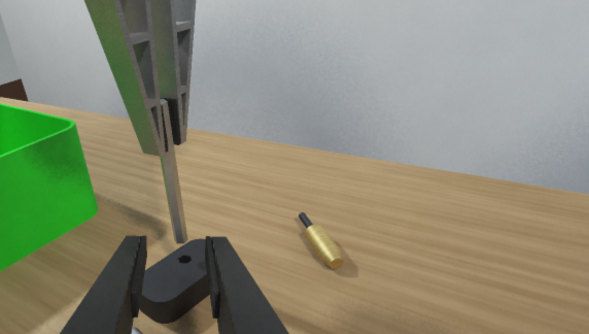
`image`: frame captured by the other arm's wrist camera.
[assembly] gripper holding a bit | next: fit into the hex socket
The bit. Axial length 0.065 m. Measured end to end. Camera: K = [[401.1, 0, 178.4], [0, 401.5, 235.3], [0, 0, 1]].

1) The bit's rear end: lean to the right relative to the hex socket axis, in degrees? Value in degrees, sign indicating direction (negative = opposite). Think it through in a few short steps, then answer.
Lower end at [181, 240]
30 mm back along its center line: [172, 184]
If it were straight, that would be at [173, 183]
The difference has a component of 1.4 px to the left
At about 2.36 px/mm, that's 1.4 / 2.36 = 0.6 mm
Its rear end leans asin(0.6 / 30) = 1° that way, so its lower end points to the right
Answer: -1
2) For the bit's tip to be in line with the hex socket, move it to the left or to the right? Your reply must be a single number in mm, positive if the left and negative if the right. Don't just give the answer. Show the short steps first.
Lower end at [181, 240], hex socket at [184, 258]
Gap along the axis ≈ 10.4 mm
Pushed straight in, it lands at [183, 258]
Its miss has a component of 1.2 px to the left
Scale that way ≈ 2.08 px/mm
Offset = 1.2 / 2.08 = 0.6 mm
Answer: -0.6
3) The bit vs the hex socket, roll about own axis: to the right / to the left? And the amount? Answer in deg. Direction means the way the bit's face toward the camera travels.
Can't tell exactly from this view: somewhere between 10° left and 20° right. A closer look or another angle would help.
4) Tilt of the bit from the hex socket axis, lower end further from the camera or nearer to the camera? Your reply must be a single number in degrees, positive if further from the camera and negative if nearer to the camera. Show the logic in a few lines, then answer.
Lower end at [181, 240]
30 mm back along its center line: [172, 184]
If it were straight, that would be at [173, 183]
The difference has a component of 1.1 px nearer to the camera
At about 1.08 px/mm, that's 1.1 / 1.08 = 1.0 mm
Its rear end leans asin(1.0 / 30) = 2° that way, so its lower end points further from the camera
Answer: +2
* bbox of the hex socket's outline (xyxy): [178, 255, 191, 262]
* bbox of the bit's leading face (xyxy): [174, 237, 187, 244]
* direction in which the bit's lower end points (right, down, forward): [0.13, 0.80, 0.59]
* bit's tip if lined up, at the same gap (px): [182, 241]
